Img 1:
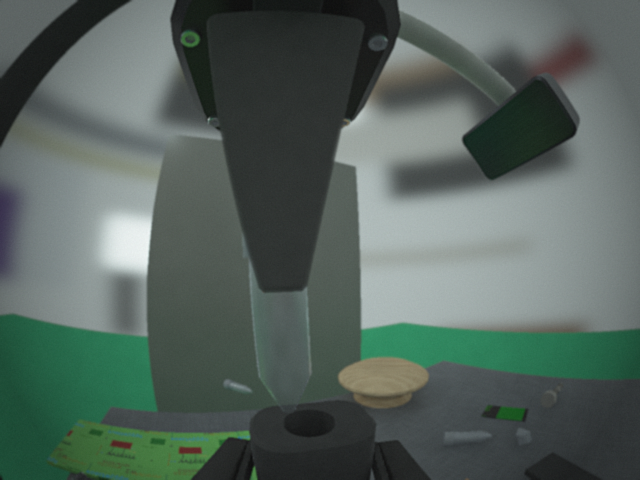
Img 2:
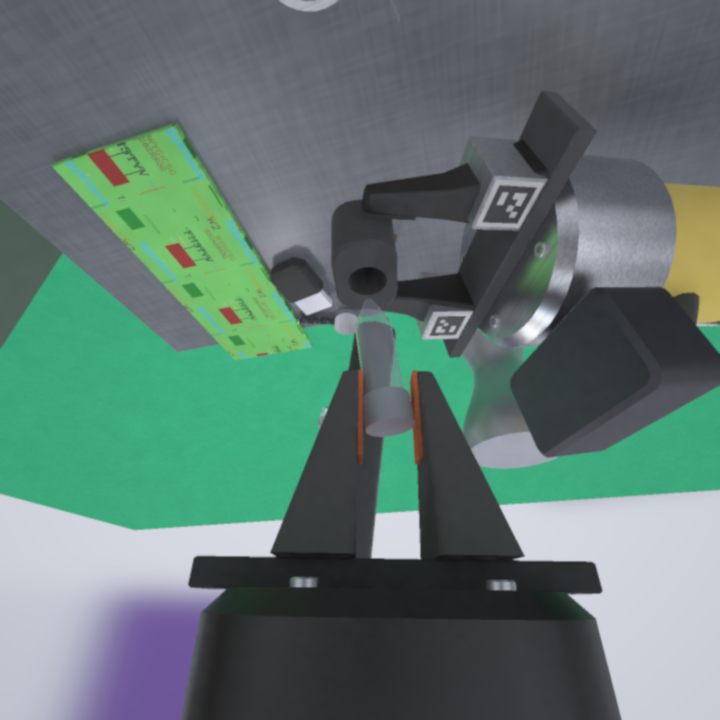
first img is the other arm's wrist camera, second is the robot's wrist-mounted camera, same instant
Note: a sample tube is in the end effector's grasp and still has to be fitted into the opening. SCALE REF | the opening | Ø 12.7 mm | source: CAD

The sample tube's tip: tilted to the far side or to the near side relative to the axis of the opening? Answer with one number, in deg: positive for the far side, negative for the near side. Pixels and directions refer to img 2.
-3
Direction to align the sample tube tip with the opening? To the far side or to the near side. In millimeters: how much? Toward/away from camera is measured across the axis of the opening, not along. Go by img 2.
4.7 mm to the near side
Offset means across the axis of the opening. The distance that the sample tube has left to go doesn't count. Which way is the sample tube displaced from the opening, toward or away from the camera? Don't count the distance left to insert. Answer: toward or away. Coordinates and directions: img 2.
away
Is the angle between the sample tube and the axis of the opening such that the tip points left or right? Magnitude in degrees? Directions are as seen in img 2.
4° left
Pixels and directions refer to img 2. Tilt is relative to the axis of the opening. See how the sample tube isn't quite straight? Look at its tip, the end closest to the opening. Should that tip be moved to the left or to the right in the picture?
Right
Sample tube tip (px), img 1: (288, 409)
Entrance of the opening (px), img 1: (309, 422)
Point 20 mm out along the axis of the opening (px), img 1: (307, 347)
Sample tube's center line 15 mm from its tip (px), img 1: (283, 353)
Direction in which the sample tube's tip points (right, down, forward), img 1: [0.04, 1.00, -0.05]
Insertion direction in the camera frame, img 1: [0.01, 0.99, -0.13]
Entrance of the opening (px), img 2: (367, 281)
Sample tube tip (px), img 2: (368, 301)
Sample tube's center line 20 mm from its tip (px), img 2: (377, 351)
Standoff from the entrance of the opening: 4.4 mm
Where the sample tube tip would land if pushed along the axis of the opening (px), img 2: (368, 291)
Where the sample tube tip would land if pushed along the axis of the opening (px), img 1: (289, 424)
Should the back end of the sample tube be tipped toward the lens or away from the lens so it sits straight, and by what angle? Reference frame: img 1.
Away from the lens, 5°
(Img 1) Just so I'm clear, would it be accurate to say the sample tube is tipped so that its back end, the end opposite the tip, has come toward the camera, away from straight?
Yes
